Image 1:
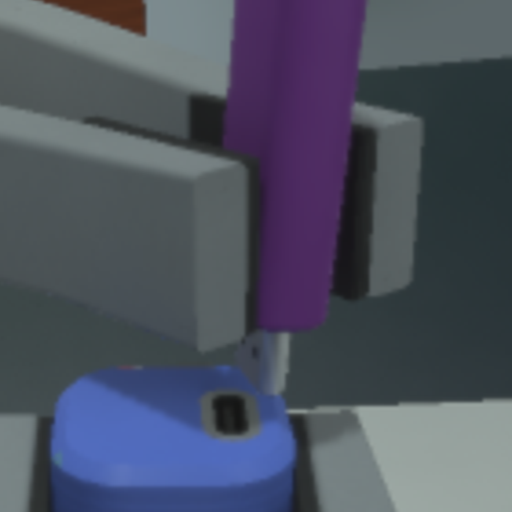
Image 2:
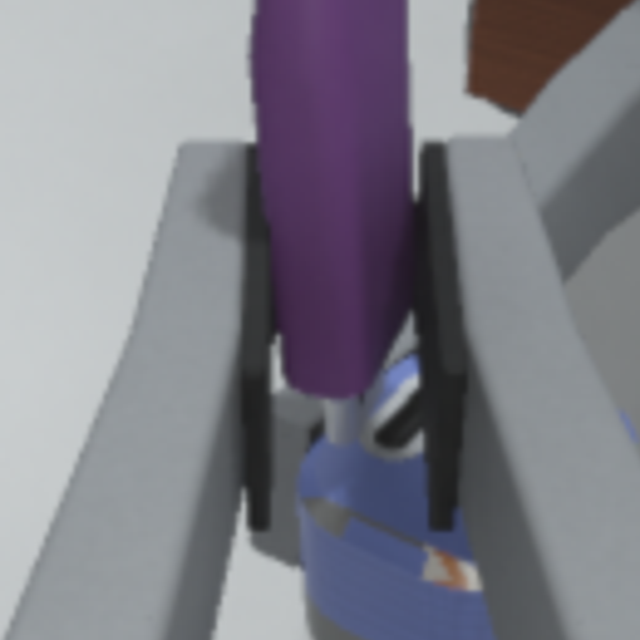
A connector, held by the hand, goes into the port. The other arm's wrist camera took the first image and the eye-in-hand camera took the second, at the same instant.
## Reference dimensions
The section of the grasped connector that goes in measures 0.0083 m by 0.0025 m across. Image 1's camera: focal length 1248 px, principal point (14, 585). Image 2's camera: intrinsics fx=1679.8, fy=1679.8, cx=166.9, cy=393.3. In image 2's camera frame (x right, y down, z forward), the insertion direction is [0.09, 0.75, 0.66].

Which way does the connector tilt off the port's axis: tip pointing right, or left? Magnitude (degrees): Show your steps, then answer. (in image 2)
Tip at (356, 412)
30 mm back along its center line: (331, 58)
If it were straight, that would be at (348, 62)
The difference has a component of 17.0 px left
At about 15.76 px/mm, that's 17.0 / 15.76 = 1.1 mm
Its rear end leans asin(1.1 / 30) = 2° that way, so its tip points right
So: right, 2°

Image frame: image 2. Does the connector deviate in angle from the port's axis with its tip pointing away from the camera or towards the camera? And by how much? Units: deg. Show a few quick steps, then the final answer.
If it were straight, the connector would be seen about 48° from end-on
It's seen about 49° from end-on
Its rear end leans 49 - 48 = 1° away from the camera, so its tip points towards the camera
So: towards, 1°

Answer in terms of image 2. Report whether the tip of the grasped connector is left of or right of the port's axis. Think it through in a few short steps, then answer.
Tip at (356, 412), port at (413, 415)
Gap along the axis ≈ 1.8 mm
Pushed straight in, it lands at (357, 430)
Its miss has a component of 56.9 px left
Scale that way ≈ 13.22 px/mm
Offset = 56.9 / 13.22 = 4.3 mm
So: left

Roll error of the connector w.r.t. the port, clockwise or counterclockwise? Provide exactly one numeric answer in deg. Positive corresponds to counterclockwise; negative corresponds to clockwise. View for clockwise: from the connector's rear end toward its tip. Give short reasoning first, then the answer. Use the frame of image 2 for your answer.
Across its tip, its midline runs from (341, 409) to (372, 415)
Matched to the port, that would run from (342, 406) to (370, 417)
So it's rolled about 14° counterclockwise
So: 14

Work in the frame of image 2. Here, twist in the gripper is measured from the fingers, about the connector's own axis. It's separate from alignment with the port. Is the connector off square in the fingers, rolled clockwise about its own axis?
yes
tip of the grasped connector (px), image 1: (259, 378)
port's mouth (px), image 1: (230, 414)
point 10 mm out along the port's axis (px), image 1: (234, 306)
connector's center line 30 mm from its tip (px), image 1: (296, 18)
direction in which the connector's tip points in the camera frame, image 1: [0.01, 0.84, 0.54]
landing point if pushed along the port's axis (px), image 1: (258, 397)
